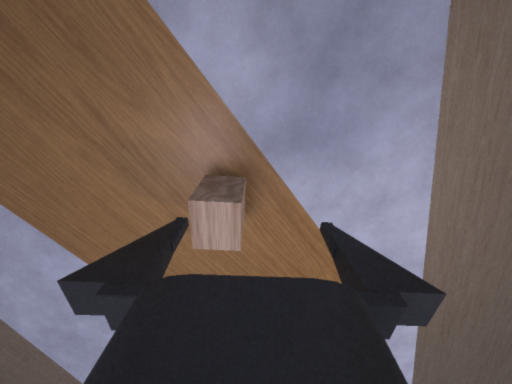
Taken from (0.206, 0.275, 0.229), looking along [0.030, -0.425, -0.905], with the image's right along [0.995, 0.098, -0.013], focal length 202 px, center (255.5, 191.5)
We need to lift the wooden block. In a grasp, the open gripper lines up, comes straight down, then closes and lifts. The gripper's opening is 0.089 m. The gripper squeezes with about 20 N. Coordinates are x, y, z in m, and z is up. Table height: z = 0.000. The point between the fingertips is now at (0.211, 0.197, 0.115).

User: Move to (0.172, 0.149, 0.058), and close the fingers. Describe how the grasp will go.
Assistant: It's held firmly, and lifts cleanly.
